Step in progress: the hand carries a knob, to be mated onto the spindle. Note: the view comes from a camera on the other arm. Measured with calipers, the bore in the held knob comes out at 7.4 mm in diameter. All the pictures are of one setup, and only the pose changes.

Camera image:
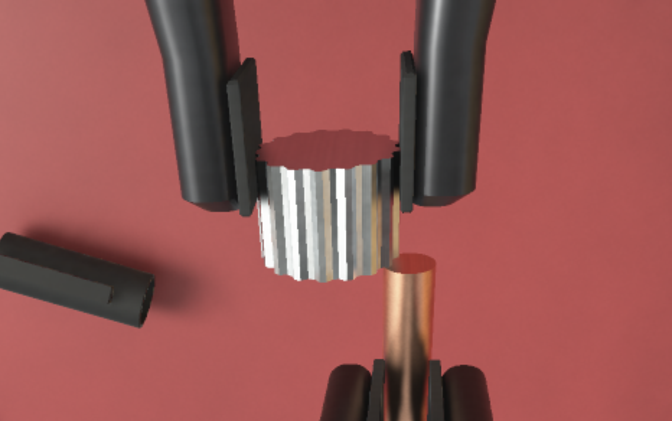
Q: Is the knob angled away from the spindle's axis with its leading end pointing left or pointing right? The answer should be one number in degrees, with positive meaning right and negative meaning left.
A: 0.0

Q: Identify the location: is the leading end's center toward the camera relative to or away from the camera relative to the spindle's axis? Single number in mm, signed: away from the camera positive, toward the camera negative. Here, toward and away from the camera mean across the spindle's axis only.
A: 1

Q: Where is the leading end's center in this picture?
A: (330, 253)

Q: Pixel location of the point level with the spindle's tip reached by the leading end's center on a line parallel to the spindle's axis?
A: (330, 261)

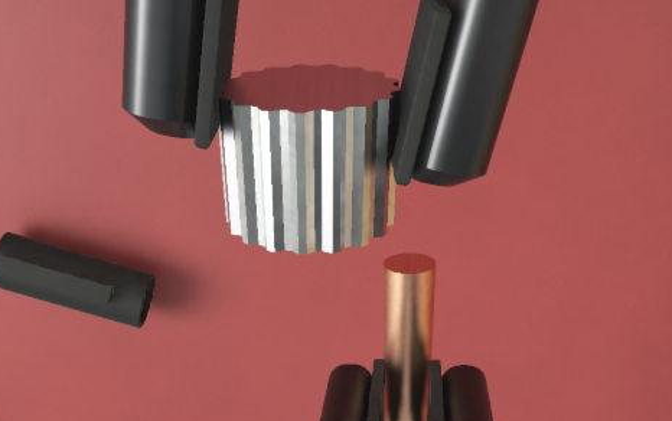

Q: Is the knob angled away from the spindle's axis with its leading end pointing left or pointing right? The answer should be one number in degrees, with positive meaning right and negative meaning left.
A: -2.0

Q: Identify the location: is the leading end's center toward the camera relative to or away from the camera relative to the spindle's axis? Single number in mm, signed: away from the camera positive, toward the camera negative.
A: -15

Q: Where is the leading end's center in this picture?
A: (310, 218)

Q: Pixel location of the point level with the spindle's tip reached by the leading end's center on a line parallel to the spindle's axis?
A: (314, 315)

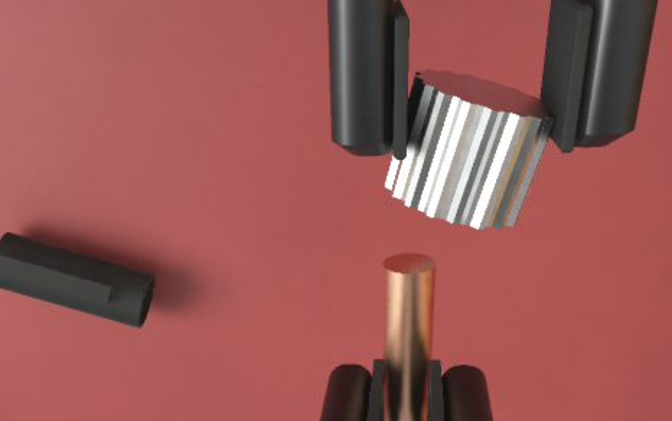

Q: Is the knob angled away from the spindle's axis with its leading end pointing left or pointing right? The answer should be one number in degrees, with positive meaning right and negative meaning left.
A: -15.4

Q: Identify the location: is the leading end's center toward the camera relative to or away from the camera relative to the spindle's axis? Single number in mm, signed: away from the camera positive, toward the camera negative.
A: 6

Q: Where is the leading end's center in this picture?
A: (450, 199)

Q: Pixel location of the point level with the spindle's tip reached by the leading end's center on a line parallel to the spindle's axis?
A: (448, 245)

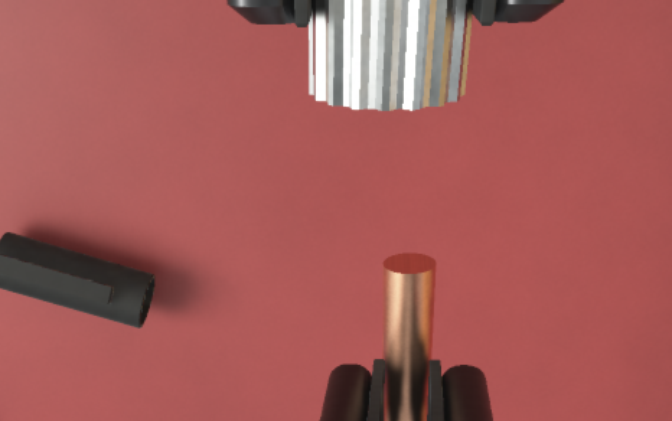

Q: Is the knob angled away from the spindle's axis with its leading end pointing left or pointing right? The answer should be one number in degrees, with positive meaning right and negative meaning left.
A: -2.2

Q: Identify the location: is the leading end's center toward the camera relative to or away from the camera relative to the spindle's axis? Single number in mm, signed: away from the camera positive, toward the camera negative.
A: 2

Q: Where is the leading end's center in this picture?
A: (386, 92)

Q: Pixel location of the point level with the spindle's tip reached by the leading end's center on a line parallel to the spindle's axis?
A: (385, 258)

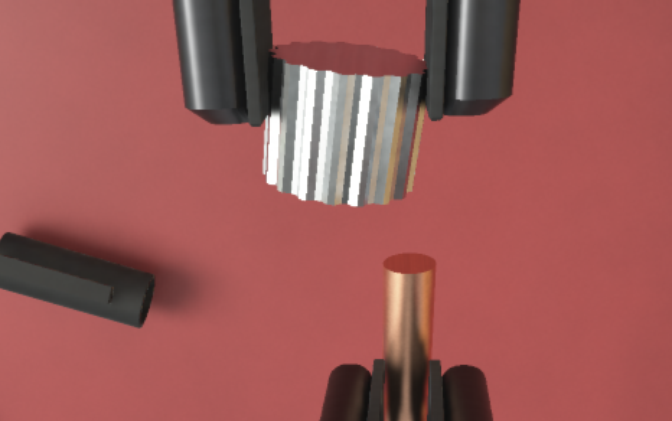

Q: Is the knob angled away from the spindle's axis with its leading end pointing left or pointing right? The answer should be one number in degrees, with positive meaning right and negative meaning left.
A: -7.6

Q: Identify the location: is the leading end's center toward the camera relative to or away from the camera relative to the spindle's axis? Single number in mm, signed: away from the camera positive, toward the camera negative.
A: -2

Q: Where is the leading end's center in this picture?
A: (337, 179)

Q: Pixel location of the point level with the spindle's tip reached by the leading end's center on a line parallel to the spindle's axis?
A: (340, 271)

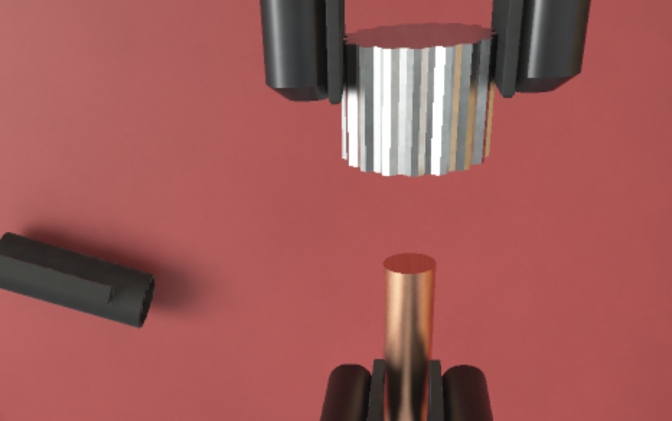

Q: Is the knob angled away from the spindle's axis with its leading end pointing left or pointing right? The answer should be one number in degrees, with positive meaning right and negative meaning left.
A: 0.0

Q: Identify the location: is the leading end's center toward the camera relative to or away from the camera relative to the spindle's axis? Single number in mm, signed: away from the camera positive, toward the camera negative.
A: 4

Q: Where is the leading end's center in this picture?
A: (415, 154)

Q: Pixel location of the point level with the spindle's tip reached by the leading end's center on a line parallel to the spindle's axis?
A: (412, 251)

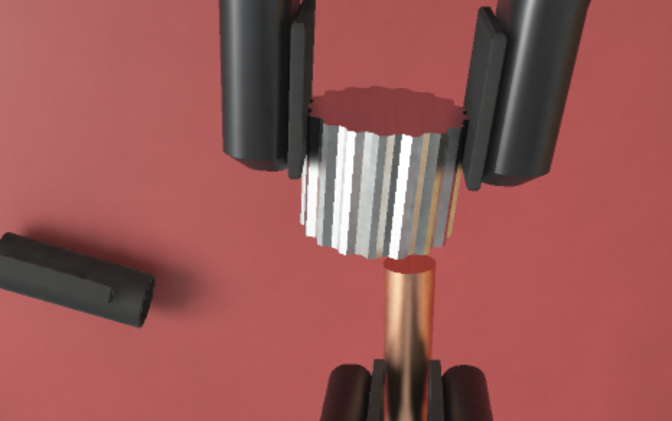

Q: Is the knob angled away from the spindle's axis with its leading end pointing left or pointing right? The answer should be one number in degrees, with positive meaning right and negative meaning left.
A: -5.4

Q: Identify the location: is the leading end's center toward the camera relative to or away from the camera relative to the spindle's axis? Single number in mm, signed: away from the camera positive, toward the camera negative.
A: -5

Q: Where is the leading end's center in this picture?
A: (375, 225)

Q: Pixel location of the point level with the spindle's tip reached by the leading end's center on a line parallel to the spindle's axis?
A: (375, 280)

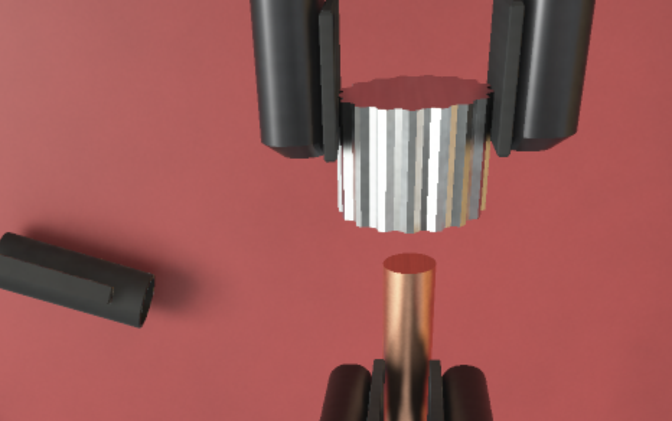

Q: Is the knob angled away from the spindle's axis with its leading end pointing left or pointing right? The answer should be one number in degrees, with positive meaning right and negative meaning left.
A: 0.0

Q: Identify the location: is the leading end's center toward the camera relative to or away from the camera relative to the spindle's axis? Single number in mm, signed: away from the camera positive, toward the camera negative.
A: 0

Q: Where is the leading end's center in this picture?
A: (411, 206)

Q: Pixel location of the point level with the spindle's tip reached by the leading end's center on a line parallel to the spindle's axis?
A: (409, 263)
